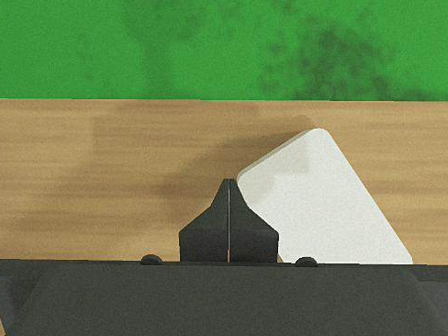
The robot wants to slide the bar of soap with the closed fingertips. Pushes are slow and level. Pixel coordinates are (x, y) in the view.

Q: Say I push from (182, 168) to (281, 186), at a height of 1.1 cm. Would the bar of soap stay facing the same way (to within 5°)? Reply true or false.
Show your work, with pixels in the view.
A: In the view, it goes mostly right.
The center of mass is at (317, 218).
The push's line passes above the center of mass.
Pushing right, above the center of mass, turns it clockwise.
Answer: false
